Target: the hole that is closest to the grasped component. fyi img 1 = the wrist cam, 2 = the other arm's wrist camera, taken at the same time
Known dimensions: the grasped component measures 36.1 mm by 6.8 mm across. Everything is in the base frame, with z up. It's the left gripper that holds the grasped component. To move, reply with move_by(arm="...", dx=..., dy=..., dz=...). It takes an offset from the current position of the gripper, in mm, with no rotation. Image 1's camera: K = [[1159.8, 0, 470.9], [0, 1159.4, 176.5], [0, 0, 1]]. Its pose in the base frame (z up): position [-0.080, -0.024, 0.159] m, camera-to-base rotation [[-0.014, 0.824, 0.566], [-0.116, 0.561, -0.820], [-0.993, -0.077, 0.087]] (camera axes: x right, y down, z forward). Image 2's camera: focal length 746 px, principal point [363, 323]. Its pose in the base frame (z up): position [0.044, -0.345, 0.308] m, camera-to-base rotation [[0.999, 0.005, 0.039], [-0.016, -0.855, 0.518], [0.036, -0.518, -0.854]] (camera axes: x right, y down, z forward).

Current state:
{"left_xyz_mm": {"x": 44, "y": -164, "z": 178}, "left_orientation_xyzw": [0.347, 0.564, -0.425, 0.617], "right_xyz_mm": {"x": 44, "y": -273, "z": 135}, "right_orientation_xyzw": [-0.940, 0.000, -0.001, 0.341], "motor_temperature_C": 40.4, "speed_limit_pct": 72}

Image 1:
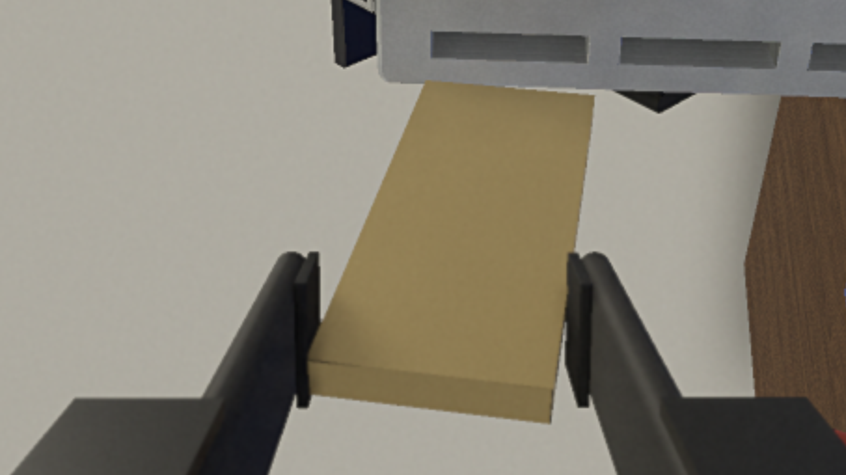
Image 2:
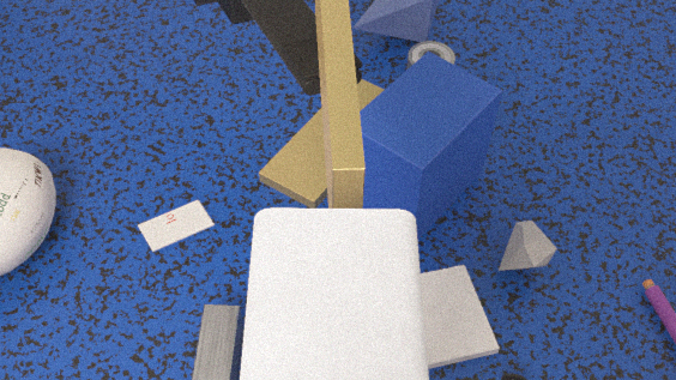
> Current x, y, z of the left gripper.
{"x": 44, "y": -164, "z": 178}
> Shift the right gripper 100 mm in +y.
move_by(arm="right", dx=0, dy=100, dz=0)
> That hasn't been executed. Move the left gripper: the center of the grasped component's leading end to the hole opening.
move_by(arm="left", dx=1, dy=-25, dz=2)
